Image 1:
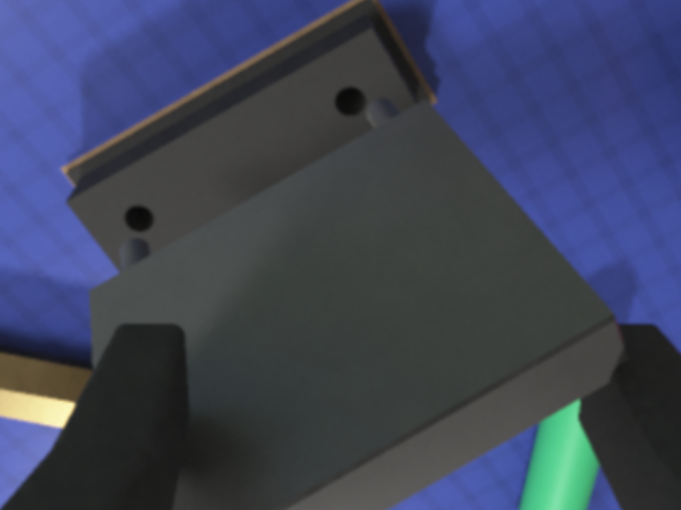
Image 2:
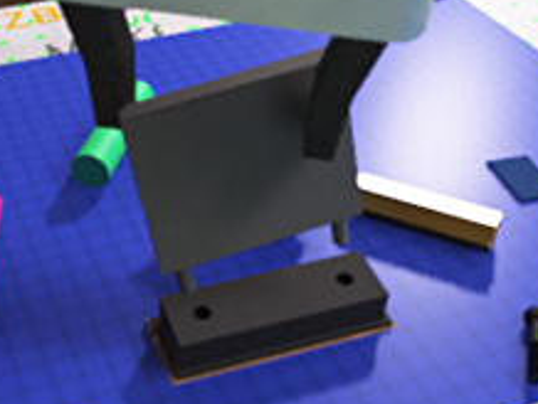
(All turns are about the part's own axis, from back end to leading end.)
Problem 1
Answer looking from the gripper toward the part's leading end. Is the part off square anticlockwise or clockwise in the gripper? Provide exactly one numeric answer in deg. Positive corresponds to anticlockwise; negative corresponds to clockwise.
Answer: 25
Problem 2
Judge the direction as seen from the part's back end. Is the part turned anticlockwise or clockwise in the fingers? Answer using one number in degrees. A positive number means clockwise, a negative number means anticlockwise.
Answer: -25
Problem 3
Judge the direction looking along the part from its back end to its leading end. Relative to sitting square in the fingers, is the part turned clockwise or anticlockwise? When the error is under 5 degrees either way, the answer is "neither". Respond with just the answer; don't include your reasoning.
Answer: anticlockwise
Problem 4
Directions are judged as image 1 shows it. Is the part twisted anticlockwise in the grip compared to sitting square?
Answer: yes
